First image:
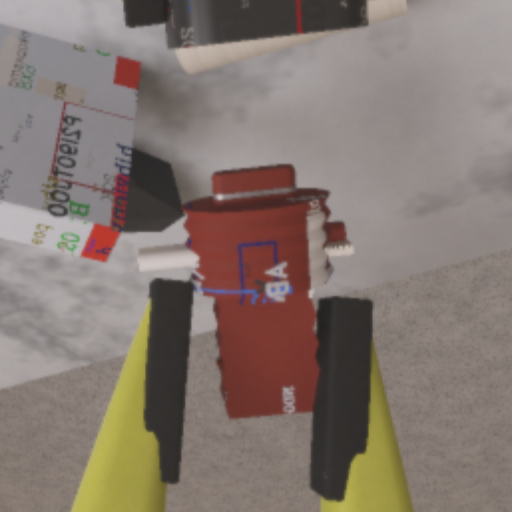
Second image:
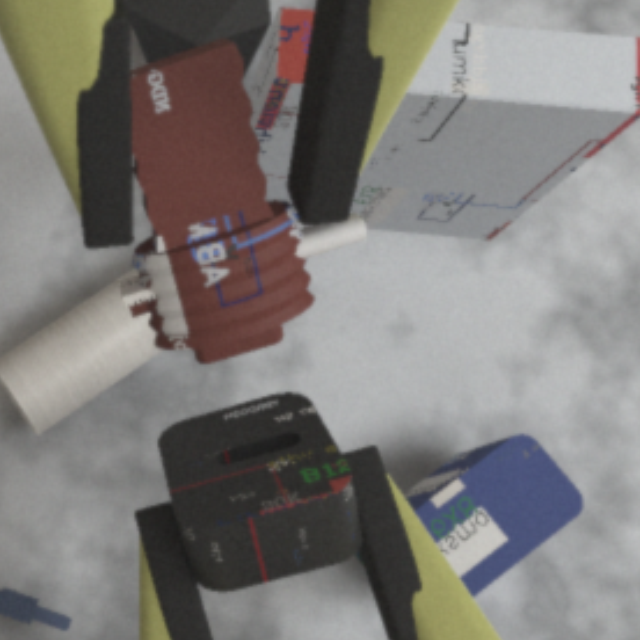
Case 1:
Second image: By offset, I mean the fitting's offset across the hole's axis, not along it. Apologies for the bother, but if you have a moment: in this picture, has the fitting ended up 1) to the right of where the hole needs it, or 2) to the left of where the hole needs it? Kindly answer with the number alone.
1

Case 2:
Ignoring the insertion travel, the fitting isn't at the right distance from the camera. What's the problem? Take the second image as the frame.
It's too close to the camera.

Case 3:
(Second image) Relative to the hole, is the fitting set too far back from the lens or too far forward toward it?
Too far forward toward the lens, 4 mm.

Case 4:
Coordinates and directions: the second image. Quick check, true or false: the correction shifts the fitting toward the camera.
False
